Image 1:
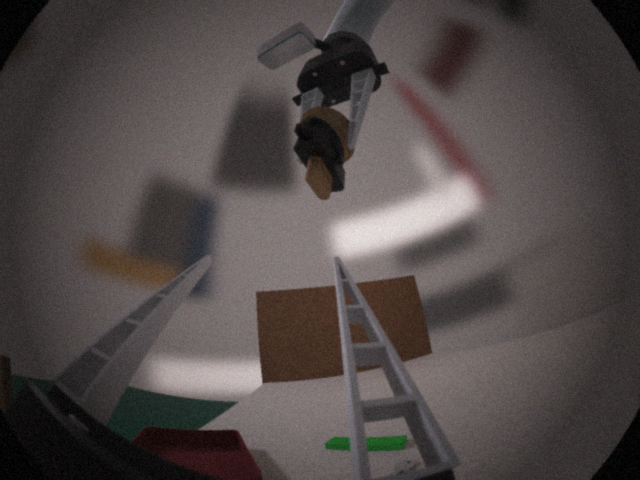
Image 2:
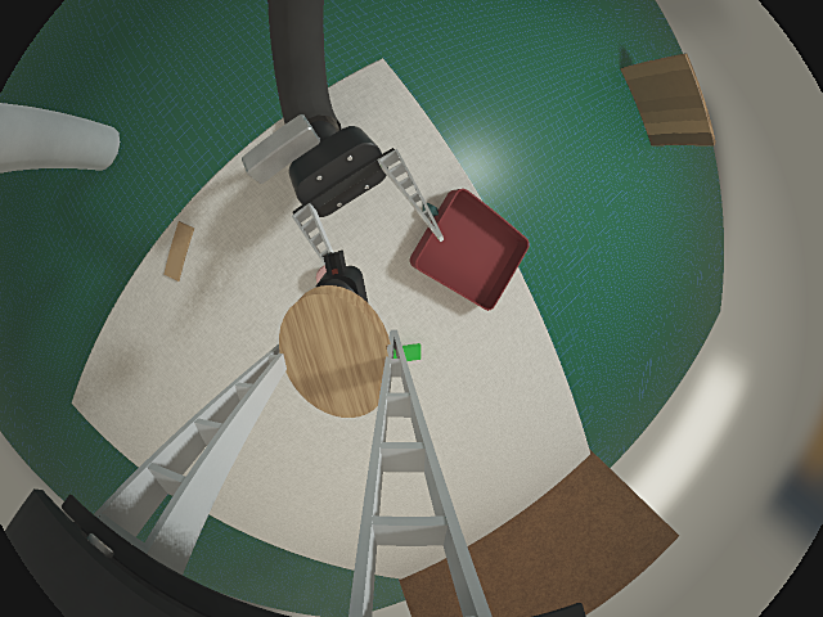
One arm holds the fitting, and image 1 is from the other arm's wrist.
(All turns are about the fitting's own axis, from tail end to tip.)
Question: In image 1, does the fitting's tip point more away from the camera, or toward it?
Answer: Toward
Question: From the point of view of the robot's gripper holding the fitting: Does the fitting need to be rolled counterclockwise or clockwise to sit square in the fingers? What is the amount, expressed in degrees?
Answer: 8° clockwise
